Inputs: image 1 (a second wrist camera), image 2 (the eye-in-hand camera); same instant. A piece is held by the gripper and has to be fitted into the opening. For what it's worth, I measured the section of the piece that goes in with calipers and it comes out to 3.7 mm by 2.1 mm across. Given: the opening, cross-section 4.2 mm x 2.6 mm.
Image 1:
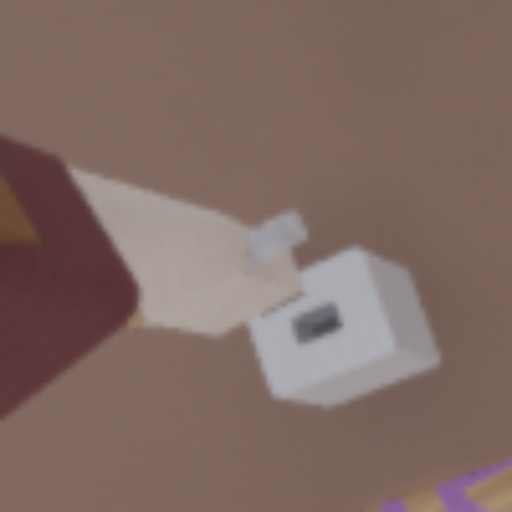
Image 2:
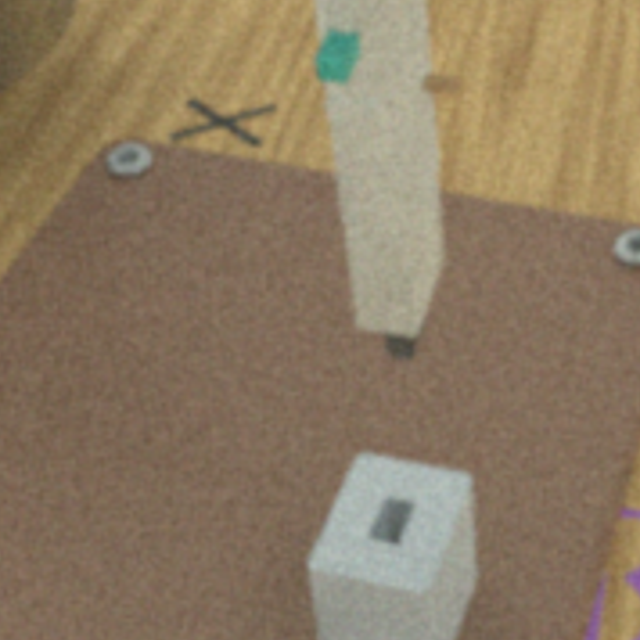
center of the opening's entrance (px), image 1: (316, 323)
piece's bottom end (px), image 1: (279, 294)
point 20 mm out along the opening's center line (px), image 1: (220, 294)
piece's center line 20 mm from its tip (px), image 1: (152, 264)
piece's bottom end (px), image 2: (406, 340)
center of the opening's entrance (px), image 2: (392, 520)
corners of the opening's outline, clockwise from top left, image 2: (385, 495), (416, 502), (398, 545), (367, 538)
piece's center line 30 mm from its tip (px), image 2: (374, 31)
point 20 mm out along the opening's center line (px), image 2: (376, 336)
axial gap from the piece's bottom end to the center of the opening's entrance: 16.6 mm
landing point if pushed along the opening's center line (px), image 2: (417, 489)
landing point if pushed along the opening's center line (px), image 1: (355, 318)

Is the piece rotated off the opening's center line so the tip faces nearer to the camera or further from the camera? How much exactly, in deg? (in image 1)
nearer, 2.3°

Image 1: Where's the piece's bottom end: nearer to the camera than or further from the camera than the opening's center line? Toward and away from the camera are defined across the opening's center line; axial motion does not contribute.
nearer

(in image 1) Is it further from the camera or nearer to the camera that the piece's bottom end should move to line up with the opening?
further

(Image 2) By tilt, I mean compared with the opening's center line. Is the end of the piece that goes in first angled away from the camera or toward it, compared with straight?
away
